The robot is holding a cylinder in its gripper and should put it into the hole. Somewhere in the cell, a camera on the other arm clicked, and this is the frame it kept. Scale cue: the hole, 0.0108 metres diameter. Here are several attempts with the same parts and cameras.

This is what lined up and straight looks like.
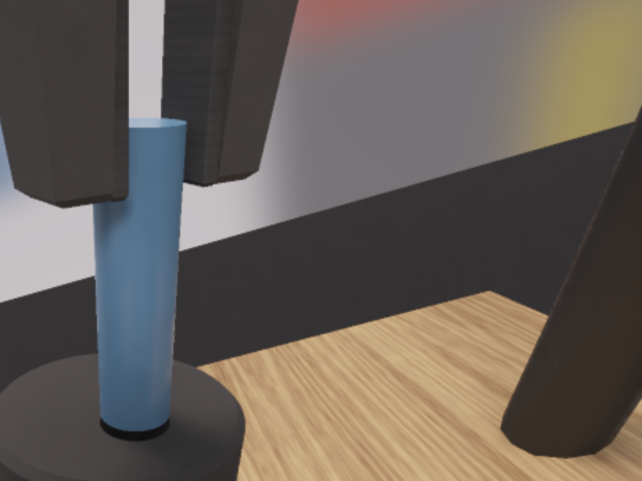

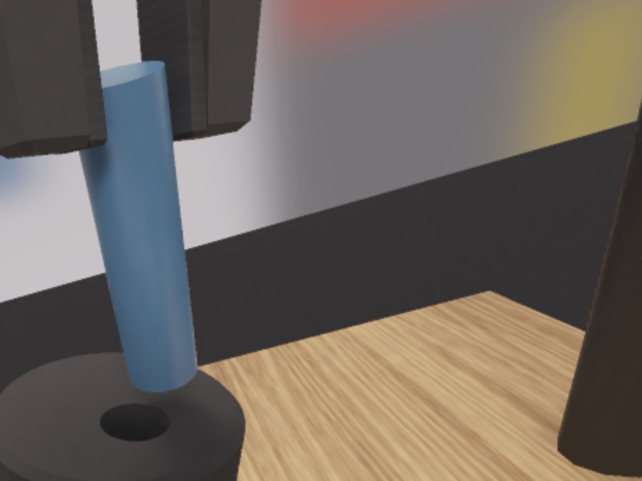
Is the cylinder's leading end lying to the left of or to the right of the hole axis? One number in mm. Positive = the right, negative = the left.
4
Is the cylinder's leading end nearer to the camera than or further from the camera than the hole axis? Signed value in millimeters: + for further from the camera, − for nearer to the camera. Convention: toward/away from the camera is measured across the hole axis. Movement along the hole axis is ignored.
4
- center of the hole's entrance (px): (134, 421)
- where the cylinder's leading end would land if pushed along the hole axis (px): (161, 408)

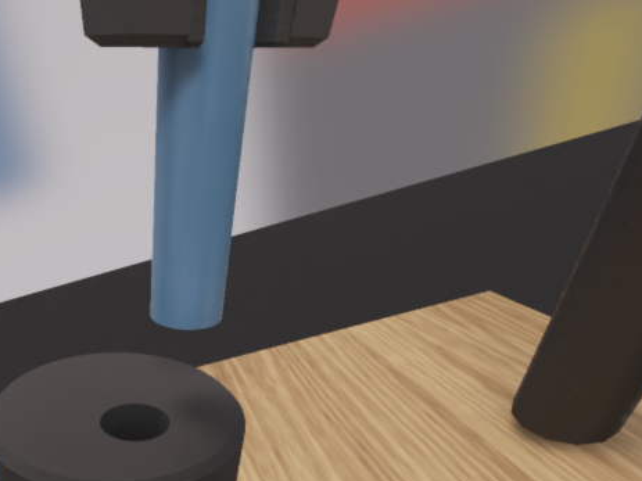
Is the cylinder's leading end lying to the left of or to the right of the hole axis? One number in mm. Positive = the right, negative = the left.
7
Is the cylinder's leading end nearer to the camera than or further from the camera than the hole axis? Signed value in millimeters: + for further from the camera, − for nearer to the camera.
8
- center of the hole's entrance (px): (134, 421)
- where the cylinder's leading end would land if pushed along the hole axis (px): (179, 398)
